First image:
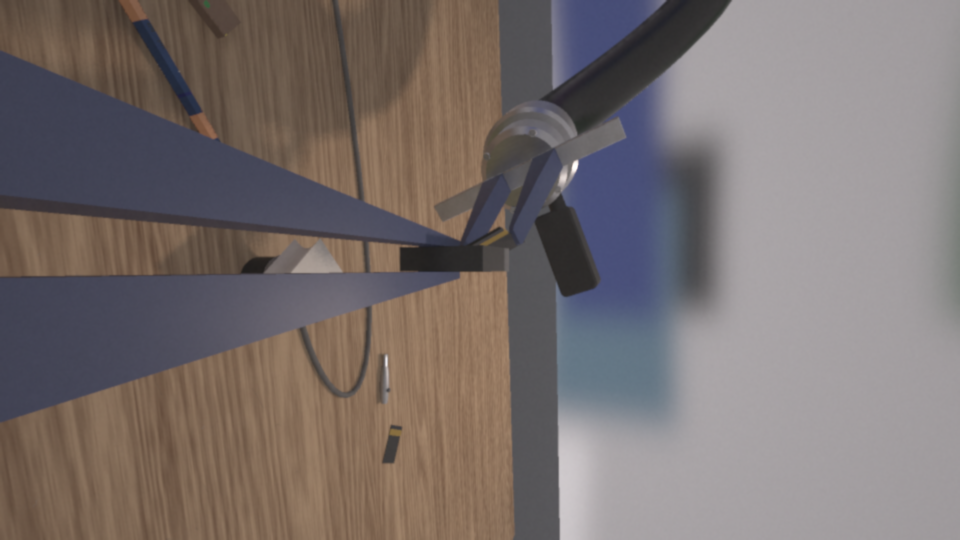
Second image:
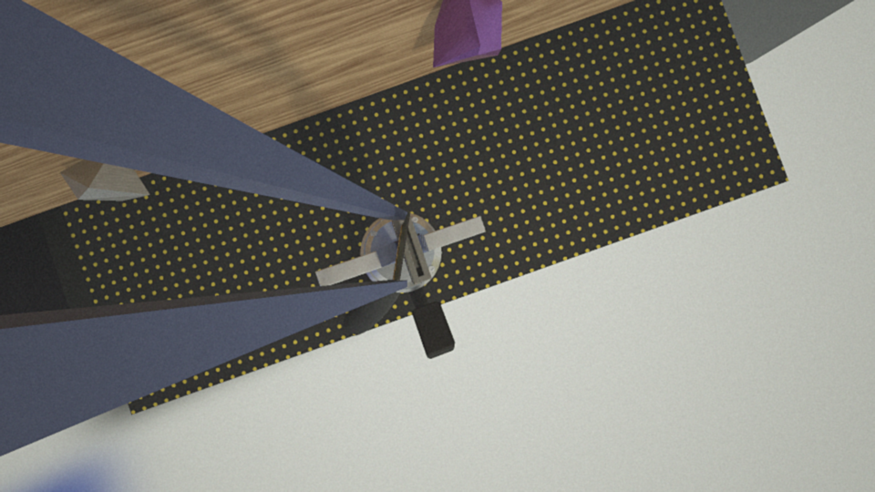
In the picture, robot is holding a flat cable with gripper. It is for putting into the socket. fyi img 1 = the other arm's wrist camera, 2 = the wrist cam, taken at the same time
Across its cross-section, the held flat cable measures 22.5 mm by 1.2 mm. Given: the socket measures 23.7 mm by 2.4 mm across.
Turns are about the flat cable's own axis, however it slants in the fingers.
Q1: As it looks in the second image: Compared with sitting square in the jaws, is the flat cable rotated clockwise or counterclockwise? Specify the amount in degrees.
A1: clockwise, 8°
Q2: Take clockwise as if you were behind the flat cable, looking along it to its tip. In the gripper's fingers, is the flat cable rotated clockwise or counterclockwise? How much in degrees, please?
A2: clockwise, 8°
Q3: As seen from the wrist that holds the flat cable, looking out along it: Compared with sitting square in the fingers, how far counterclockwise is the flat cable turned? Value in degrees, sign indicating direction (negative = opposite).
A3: -8
